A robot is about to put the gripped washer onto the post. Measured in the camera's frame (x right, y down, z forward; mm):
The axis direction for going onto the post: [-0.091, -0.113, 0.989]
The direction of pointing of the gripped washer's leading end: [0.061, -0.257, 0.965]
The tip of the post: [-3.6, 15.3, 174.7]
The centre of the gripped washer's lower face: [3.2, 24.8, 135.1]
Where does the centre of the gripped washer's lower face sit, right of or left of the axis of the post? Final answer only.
right

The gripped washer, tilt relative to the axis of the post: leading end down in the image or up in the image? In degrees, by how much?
8 degrees up

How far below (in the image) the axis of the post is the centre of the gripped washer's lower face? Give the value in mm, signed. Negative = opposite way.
4.9

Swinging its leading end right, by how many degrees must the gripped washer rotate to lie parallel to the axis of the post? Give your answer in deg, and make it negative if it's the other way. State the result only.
-9
